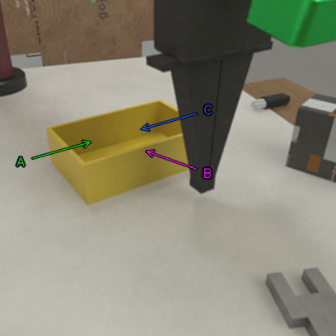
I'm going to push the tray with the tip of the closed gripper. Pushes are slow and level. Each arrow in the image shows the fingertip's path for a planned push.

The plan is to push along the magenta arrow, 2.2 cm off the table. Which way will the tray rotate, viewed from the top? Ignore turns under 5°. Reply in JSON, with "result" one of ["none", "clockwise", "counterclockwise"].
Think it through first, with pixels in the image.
The push goes from (196, 169) to (146, 151).
In the image, it goes mostly left.
The center of mass is at (128, 150). Projected to the push's height, it's at (128, 144).
The push's line passes through the center of mass.
Pushing left, through the center of mass, slides it with almost no turn.
Answer: {"result": "none"}
